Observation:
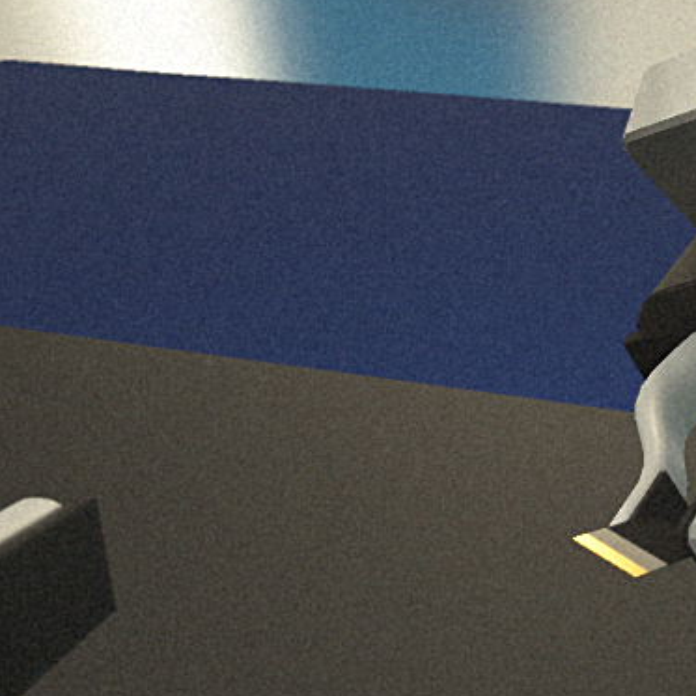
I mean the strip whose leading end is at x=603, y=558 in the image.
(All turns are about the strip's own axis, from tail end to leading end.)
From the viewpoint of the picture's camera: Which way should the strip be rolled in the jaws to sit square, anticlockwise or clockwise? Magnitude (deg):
anticlockwise, 27 deg
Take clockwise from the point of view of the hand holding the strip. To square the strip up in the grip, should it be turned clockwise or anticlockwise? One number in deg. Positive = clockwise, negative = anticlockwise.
27
